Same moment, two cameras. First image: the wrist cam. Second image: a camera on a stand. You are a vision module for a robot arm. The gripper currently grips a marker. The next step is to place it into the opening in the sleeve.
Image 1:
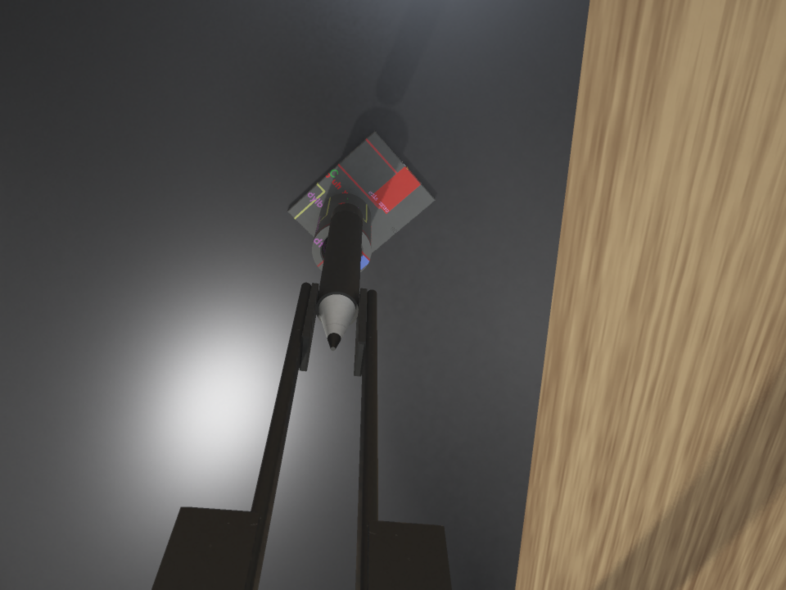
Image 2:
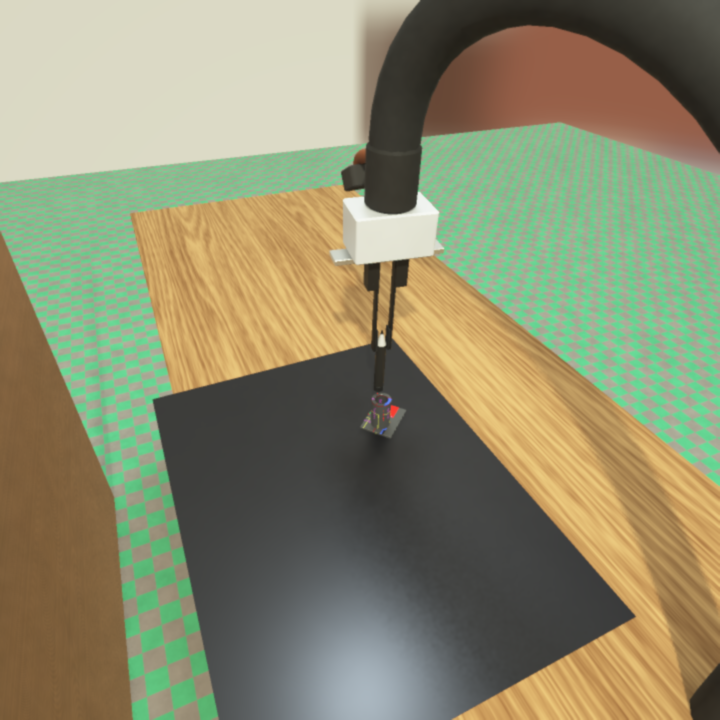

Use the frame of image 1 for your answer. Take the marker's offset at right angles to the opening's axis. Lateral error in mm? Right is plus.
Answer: 0.7 mm
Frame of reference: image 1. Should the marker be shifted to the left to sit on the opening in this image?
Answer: Yes
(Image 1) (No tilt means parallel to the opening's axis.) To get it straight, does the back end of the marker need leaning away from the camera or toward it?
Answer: Toward the camera
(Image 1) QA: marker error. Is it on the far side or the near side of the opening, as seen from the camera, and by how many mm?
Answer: Near side, 16.1 mm
